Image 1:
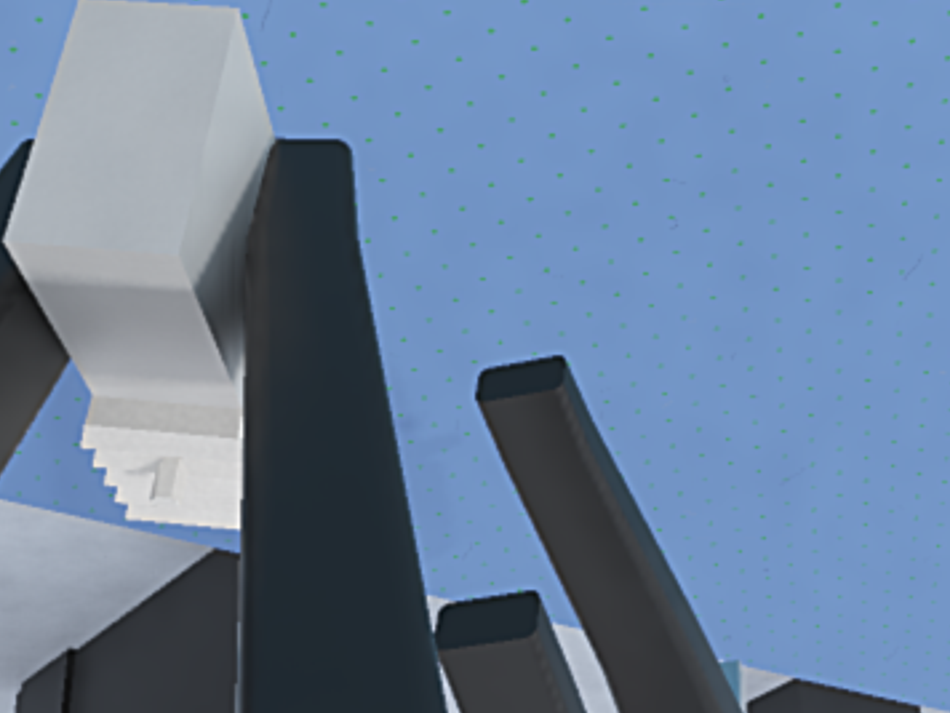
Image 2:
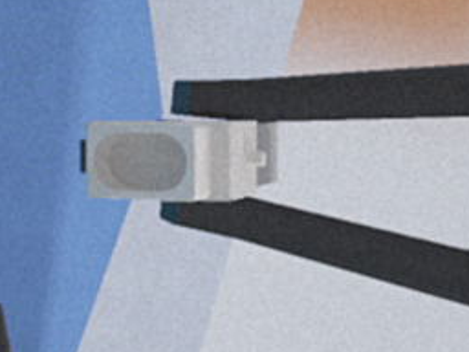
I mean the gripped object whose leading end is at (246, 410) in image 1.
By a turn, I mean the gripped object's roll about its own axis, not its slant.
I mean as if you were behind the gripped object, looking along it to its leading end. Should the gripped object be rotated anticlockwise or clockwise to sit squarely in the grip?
Anticlockwise
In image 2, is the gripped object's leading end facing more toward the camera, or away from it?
Toward
